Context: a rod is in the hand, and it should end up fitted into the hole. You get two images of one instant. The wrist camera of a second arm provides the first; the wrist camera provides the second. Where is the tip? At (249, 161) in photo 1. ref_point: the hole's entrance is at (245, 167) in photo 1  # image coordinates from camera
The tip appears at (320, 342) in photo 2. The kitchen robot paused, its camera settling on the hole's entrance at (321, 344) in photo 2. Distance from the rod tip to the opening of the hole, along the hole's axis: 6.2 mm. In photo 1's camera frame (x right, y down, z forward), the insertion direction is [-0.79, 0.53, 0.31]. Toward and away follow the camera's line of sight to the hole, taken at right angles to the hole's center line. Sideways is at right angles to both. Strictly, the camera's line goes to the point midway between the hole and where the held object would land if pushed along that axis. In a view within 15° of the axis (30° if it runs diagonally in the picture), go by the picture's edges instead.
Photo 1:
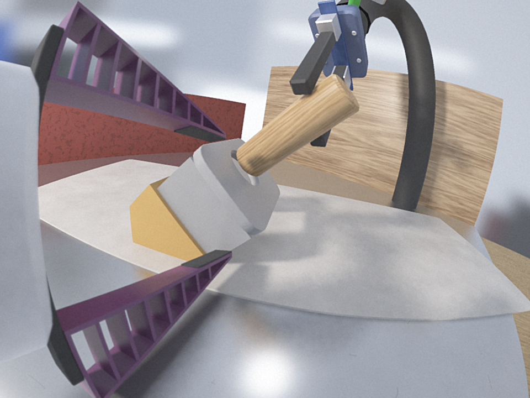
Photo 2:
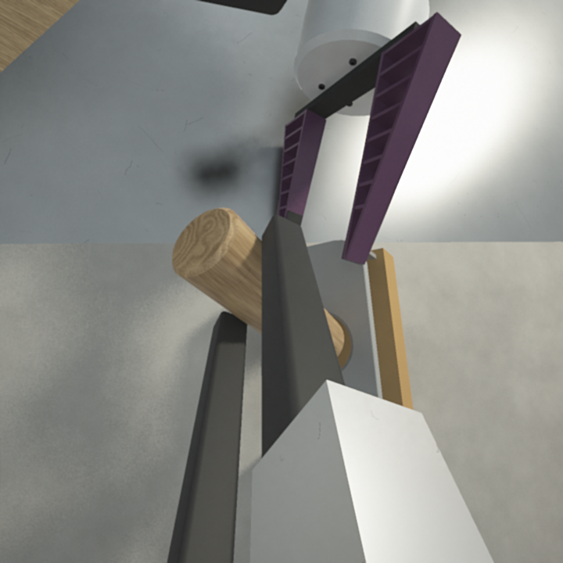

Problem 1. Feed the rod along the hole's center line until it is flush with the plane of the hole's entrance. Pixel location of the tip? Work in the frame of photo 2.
(324, 342)
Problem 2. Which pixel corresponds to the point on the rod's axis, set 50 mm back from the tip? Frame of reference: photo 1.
(290, 131)
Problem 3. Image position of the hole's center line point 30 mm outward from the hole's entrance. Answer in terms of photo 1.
(272, 148)
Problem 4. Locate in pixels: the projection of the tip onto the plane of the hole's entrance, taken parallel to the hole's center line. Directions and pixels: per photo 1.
(244, 165)
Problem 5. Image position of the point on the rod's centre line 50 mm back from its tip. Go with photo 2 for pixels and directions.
(276, 305)
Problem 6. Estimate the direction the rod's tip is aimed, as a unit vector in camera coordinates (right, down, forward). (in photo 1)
[-0.67, 0.38, 0.64]
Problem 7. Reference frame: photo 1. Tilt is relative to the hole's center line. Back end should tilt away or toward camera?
away
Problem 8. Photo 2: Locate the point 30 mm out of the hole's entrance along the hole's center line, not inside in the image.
(298, 344)
